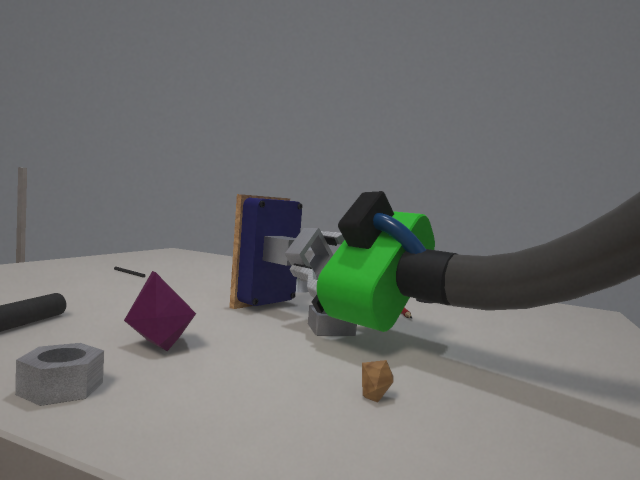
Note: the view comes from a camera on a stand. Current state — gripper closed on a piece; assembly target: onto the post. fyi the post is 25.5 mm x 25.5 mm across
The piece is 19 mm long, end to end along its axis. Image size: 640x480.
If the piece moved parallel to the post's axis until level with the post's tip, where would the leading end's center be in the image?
(295, 253)

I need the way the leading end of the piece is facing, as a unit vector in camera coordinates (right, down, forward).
[-0.79, -0.02, 0.62]

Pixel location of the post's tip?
(296, 252)

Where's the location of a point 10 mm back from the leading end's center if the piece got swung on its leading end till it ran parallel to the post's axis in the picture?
(310, 255)

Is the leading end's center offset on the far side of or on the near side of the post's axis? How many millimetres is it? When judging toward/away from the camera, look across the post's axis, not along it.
1 mm to the near side

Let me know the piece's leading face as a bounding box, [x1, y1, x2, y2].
[284, 227, 319, 281]

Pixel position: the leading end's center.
(302, 254)

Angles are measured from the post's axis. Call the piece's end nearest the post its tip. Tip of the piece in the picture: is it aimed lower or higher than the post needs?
lower

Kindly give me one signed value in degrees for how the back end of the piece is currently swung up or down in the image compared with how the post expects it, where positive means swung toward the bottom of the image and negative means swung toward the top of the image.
-6°
